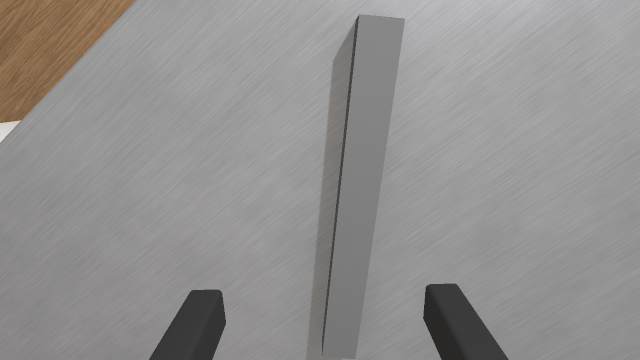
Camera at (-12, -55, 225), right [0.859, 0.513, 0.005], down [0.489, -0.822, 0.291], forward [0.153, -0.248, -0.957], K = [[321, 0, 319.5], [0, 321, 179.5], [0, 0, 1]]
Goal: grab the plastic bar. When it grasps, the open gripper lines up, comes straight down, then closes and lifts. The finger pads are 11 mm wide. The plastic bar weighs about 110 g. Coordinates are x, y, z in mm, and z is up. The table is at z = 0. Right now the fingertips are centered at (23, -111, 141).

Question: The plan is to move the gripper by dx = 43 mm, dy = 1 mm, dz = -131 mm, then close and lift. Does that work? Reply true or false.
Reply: true

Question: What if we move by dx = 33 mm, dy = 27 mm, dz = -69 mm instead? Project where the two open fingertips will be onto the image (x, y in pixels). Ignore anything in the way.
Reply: (343, 206) and (464, 203)

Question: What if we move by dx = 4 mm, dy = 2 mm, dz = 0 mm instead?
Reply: (240, 307) and (439, 302)

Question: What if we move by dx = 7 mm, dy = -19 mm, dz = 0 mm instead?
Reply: (218, 357) and (406, 352)

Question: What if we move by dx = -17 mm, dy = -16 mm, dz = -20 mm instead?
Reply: (180, 283) and (345, 279)

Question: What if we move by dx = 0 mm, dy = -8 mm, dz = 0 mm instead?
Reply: (213, 325) and (409, 320)

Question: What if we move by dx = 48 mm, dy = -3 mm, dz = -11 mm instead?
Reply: (345, 348) and (513, 344)

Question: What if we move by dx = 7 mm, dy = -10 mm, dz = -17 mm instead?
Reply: (242, 304) and (408, 300)

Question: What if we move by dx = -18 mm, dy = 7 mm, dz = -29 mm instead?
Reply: (211, 223) and (372, 219)
